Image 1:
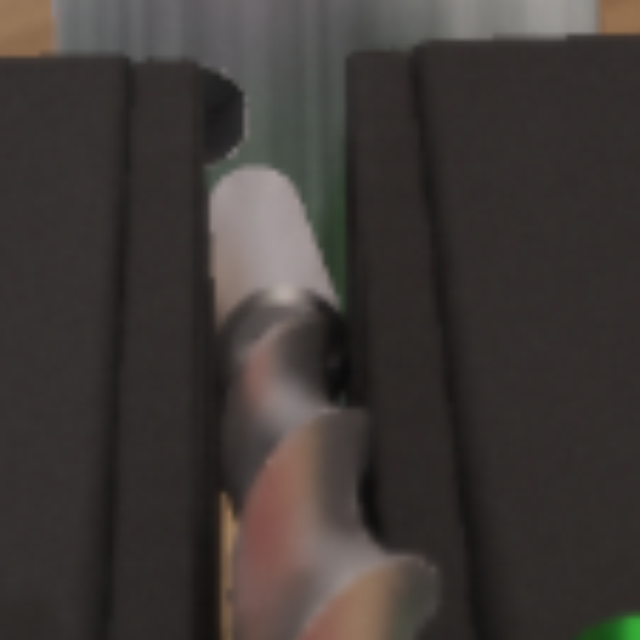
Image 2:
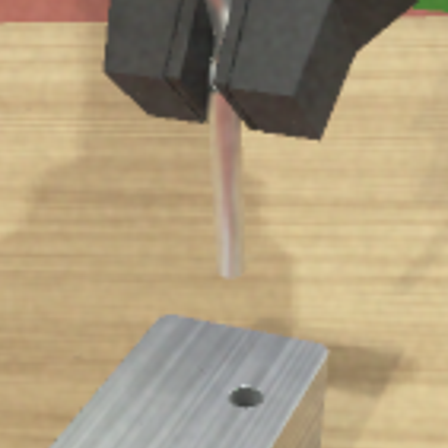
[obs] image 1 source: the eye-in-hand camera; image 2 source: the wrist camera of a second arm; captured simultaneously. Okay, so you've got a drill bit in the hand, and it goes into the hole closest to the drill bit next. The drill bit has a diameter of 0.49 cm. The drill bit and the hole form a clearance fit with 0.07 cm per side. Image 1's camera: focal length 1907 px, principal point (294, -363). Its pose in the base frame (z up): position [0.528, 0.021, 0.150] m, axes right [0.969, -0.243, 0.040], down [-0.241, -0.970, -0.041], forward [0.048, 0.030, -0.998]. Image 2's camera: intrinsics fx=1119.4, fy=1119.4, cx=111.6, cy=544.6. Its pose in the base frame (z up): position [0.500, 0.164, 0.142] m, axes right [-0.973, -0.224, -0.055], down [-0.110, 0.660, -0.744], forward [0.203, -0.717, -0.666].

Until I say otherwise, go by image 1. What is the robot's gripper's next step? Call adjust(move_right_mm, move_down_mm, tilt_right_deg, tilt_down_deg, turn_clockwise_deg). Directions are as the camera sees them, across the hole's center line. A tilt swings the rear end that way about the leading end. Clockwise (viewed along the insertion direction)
adjust(-3.2, 0.2, -1, 6, 0)
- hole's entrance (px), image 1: (197, 117)
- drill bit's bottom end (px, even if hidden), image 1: (254, 213)
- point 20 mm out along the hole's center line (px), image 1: (193, 195)
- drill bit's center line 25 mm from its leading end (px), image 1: (275, 317)
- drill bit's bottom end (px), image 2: (231, 271)
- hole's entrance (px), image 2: (245, 396)
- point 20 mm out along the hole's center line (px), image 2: (248, 298)
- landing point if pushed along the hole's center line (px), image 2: (229, 393)
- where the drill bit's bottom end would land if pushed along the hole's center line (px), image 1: (247, 114)
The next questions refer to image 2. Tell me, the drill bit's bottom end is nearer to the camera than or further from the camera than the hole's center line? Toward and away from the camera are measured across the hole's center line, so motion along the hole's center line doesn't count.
further
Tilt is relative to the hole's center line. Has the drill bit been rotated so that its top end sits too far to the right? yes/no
no
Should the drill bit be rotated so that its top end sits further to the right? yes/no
yes
